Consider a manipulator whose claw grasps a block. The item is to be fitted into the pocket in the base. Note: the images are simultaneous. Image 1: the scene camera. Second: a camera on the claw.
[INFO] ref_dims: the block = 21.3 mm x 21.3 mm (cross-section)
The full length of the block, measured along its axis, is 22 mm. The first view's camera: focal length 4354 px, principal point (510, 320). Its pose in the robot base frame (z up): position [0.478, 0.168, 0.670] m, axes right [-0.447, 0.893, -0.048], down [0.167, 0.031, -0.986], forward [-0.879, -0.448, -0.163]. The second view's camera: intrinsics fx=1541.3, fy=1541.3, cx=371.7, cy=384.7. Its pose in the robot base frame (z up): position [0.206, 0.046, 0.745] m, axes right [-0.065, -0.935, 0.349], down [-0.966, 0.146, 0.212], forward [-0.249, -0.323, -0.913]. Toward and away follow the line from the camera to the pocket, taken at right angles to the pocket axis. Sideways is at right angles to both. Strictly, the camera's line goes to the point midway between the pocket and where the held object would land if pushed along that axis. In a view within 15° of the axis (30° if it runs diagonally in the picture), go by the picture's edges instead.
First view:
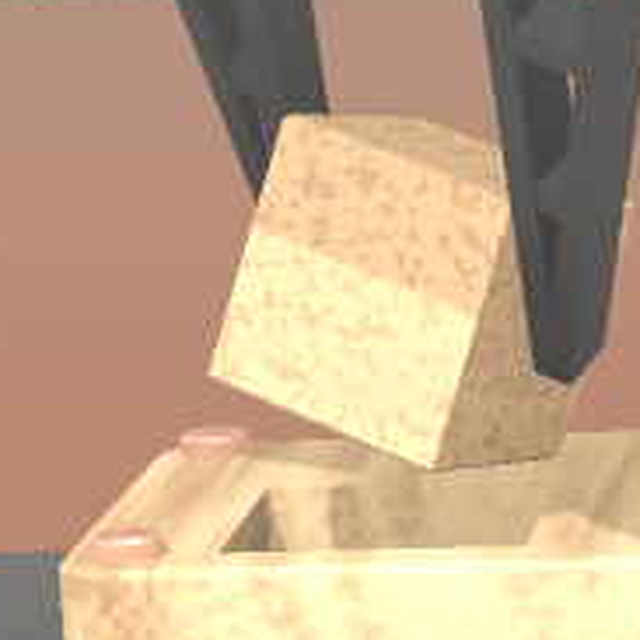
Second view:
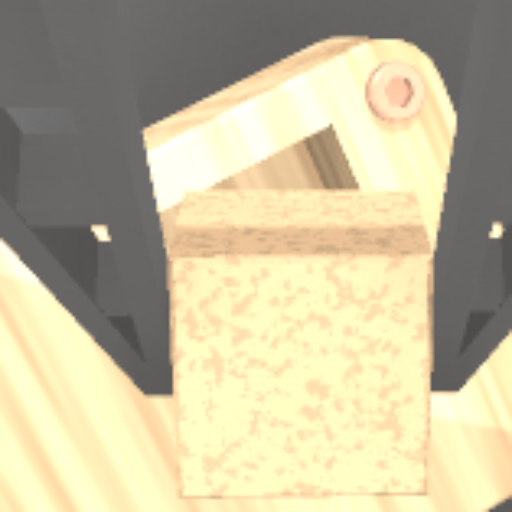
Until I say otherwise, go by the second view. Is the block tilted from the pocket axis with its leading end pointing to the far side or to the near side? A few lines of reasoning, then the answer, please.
Leading end at (301, 298)
20 mm back along its center line: (302, 373)
If it were straight, that would be at (374, 336)
The difference has a component of 42.0 px to the near side
At about 11.08 px/mm, that's 42.0 / 11.08 = 3.8 mm
Its tail end leans asin(3.8 / 20) = 11° that way, so its leading end points to the far side
Answer: Far side
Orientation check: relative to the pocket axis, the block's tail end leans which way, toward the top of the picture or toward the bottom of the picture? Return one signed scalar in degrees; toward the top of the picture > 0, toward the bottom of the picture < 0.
-16
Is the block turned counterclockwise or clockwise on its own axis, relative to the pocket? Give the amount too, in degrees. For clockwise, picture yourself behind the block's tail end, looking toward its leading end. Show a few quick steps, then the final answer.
Across its leading end, its midline runs from (194, 299) to (407, 297)
Matched to the pocket, that would run from (204, 338) to (399, 257)
So it's rolled about 23° clockwise
Answer: Clockwise, 23°
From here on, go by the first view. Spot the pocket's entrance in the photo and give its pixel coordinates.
(392, 516)
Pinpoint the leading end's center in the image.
(384, 420)
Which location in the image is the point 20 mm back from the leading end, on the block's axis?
(456, 182)
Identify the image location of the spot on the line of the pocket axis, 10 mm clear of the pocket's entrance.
(385, 393)
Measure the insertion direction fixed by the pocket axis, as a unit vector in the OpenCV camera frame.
[0.05, 0.99, 0.16]
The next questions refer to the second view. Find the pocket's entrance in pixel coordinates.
(276, 287)
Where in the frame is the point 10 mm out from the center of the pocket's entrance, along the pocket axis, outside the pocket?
(307, 304)
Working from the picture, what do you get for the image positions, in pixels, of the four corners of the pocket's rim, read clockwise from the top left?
(114, 235), (332, 123), (424, 335), (222, 448)
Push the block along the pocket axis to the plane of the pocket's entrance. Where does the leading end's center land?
(277, 285)
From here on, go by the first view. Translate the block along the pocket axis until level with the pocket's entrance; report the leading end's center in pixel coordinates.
(389, 516)
